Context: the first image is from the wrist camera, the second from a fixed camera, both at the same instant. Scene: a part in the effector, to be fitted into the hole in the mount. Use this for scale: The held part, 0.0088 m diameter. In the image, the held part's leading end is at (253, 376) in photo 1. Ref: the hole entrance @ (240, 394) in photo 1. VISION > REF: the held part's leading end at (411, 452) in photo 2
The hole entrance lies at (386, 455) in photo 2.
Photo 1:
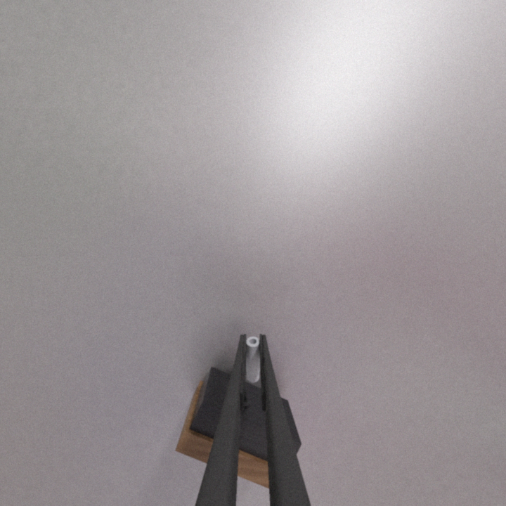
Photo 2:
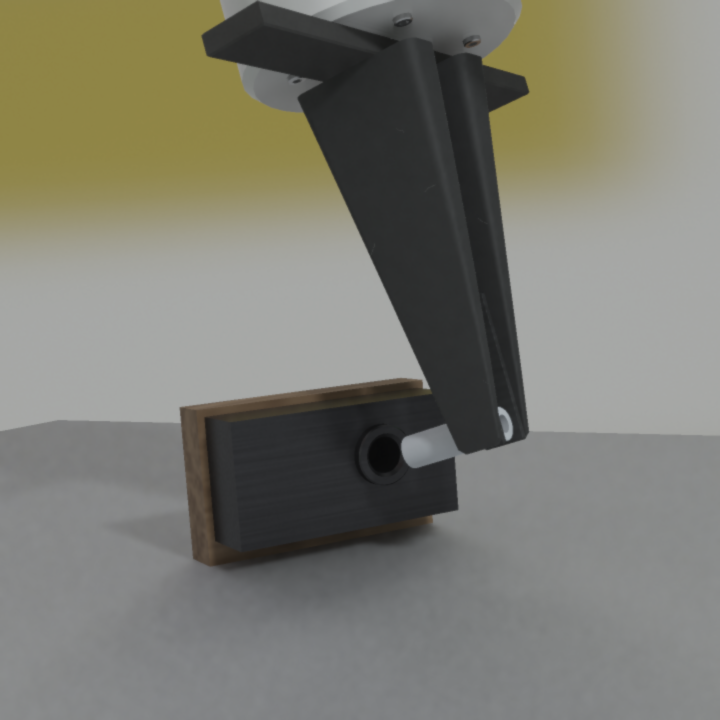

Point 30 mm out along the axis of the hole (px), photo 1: (259, 355)
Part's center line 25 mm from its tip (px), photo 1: (253, 346)
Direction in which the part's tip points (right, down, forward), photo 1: [0.00, 0.96, 0.29]
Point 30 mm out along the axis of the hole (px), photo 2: (444, 466)
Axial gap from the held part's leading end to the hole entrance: 16.3 mm
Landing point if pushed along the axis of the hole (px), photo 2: (381, 446)
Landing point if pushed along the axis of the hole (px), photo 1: (242, 398)
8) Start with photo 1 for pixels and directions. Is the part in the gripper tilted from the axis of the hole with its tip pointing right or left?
Right
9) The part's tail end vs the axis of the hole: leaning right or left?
Left
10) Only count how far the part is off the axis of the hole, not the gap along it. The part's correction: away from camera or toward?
Away from the camera.
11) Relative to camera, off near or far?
Near
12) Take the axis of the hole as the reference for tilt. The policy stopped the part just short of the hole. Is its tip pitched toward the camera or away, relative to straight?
Its tip is pitched away from the camera.
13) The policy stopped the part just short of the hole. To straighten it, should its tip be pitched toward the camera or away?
Its tip should be pitched toward the camera.
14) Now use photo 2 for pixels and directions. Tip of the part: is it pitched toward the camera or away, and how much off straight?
Toward, 21.6°
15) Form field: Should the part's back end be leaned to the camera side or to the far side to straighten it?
The back end should be leaned 21.6° to the camera side.
